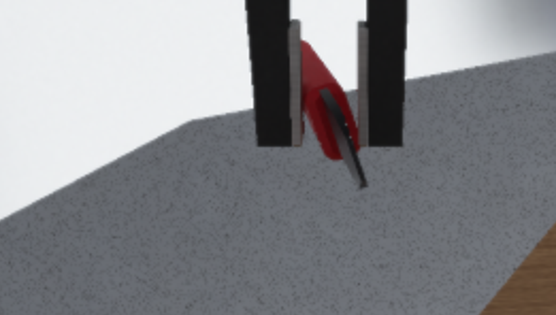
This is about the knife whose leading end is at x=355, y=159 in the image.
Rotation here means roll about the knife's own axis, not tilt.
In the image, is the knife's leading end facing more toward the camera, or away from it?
Toward

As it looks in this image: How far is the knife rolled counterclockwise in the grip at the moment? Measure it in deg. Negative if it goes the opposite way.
17.9

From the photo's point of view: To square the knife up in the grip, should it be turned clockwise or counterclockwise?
Clockwise
